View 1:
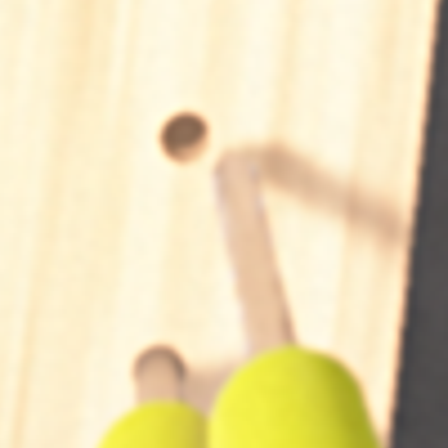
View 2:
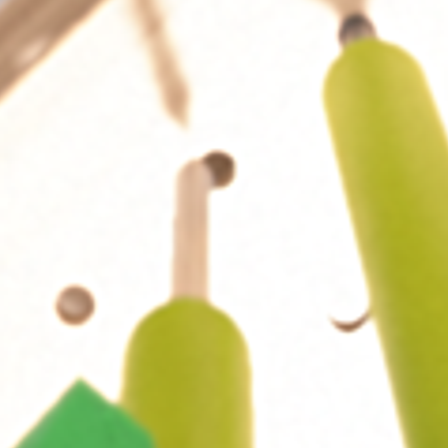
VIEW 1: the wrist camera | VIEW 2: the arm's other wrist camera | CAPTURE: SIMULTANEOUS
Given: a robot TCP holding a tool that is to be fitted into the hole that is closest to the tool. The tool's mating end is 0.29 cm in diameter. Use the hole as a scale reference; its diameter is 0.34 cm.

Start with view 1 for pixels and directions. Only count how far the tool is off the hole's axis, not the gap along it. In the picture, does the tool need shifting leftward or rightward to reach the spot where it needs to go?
It needs shifting leftward.

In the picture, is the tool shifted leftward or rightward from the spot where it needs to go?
It's shifted rightward.

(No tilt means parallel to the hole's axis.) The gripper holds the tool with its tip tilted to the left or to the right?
The tip is tilted to the left.

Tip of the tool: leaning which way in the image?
Left

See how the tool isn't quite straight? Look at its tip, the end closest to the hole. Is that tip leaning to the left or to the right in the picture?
Left
